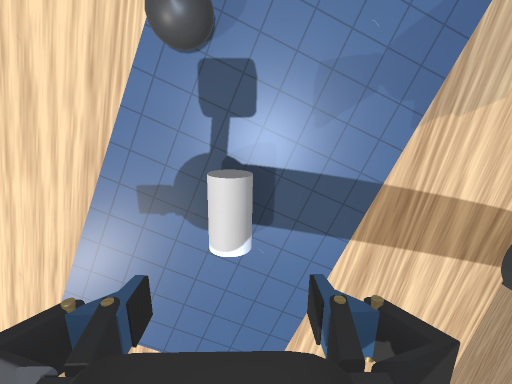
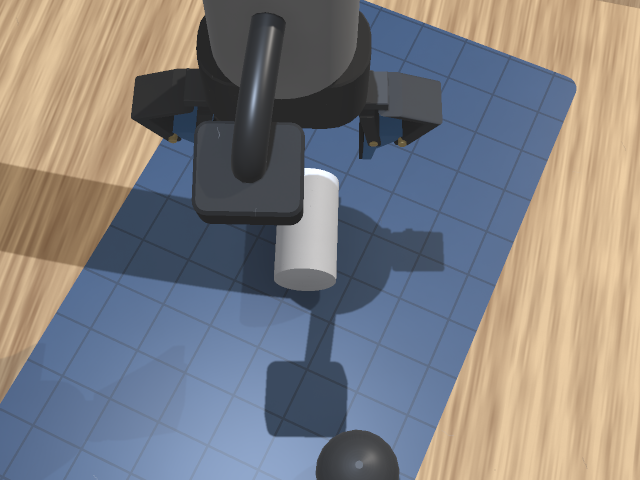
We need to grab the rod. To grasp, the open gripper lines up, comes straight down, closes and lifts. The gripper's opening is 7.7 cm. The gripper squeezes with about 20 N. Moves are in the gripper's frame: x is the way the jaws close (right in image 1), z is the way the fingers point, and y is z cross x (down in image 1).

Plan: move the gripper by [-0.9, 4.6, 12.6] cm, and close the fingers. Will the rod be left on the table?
Yes.

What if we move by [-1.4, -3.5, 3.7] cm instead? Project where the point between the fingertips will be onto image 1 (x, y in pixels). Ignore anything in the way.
[209, 203]

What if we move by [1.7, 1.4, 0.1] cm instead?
[263, 316]
